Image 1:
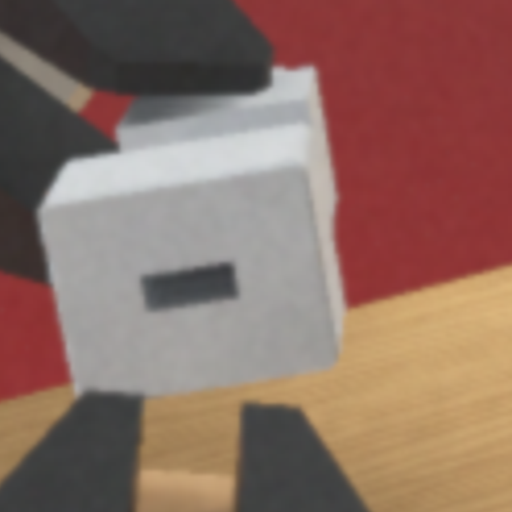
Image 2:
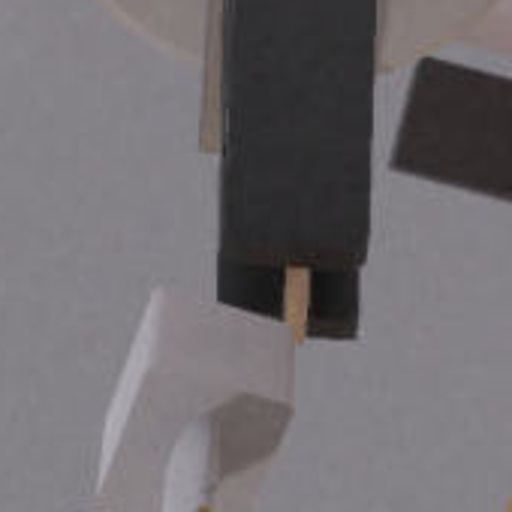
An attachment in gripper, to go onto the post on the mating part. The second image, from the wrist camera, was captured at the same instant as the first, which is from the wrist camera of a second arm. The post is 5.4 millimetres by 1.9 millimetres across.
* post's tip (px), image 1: (186,488)
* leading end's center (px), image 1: (189,287)
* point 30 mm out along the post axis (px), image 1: (196,351)
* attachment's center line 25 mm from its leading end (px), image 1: (218,200)
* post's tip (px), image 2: (296,319)
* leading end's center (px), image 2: (198,376)
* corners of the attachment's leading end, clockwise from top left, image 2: (156,281), (298,324), (237,463), (103,425)
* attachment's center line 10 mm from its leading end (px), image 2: (193,444)
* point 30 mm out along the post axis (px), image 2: (293,506)
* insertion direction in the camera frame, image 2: [0.02, -0.66, 0.75]
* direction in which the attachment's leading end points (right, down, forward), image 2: [0.03, -0.70, 0.71]
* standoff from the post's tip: 12.1 mm
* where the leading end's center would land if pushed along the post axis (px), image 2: (203,306)
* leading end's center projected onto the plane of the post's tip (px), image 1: (185,339)

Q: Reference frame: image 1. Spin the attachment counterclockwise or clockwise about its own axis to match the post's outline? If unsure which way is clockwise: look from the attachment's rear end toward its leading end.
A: counterclockwise

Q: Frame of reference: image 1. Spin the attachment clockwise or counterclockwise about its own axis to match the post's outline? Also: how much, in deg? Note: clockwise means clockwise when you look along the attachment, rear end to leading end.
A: 14.7 degrees counterclockwise

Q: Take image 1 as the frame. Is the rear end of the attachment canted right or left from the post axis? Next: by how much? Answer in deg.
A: 3.3 degrees right

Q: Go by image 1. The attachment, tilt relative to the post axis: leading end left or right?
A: left

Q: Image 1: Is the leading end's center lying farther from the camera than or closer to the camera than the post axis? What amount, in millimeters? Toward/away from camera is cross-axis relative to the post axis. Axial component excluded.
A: 8.9 mm closer

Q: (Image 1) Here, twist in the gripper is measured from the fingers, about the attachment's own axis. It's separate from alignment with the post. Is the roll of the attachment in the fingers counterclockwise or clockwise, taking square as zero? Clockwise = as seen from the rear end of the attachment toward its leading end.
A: clockwise
